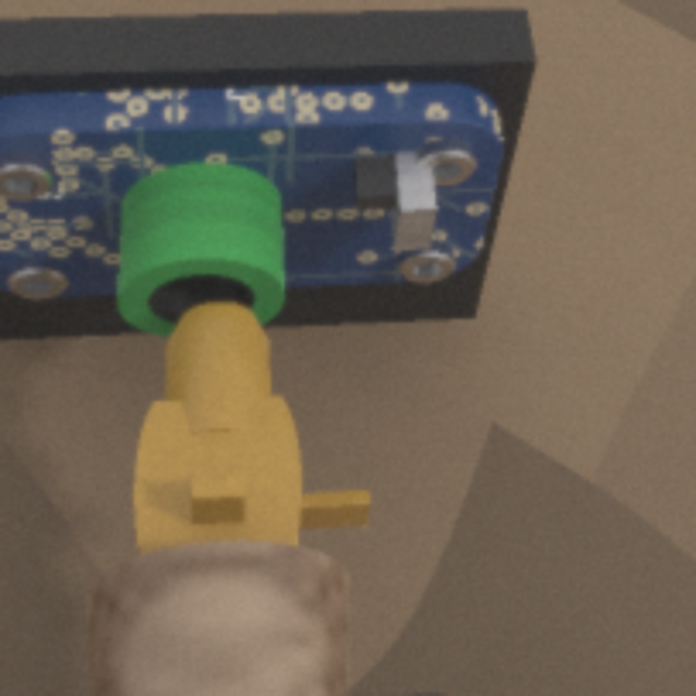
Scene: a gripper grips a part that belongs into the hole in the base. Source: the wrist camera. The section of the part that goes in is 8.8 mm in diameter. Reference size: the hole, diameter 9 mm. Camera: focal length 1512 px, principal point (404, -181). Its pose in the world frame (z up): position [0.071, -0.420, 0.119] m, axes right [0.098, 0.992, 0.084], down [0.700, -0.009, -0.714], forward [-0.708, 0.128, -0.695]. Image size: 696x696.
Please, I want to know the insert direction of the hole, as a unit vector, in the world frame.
[-1.00, 0.01, 0.00]
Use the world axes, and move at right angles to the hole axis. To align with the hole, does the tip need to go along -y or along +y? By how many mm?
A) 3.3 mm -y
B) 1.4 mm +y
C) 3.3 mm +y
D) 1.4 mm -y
D
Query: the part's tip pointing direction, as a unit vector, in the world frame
[-1.00, 0.01, 0.00]
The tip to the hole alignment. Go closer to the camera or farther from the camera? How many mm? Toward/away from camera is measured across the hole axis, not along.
farther, 0.5 mm
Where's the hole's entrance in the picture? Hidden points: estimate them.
(201, 301)
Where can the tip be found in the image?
(217, 320)
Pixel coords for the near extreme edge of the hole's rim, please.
(201, 275)
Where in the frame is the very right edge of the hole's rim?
(252, 298)
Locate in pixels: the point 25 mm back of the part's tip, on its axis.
(219, 631)
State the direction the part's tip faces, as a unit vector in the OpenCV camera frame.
[-0.09, -0.70, 0.71]
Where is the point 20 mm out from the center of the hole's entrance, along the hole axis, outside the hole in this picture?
(201, 536)
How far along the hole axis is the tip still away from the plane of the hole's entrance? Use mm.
2.2 mm
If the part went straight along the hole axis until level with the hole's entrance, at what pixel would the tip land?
(217, 297)
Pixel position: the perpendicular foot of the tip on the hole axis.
(201, 324)
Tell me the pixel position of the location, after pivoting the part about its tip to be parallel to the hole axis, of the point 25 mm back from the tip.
(219, 631)
